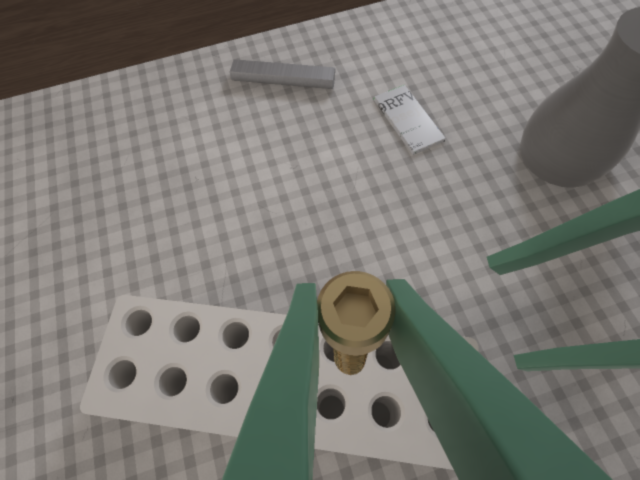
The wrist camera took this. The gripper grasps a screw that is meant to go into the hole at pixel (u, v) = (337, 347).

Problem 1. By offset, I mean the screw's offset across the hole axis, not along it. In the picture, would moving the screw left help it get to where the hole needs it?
Yes

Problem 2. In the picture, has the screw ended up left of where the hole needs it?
No

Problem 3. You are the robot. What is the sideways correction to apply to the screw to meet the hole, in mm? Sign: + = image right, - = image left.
-6.0 mm

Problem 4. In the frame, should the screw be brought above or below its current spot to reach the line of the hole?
Above

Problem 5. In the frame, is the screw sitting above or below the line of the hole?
Below
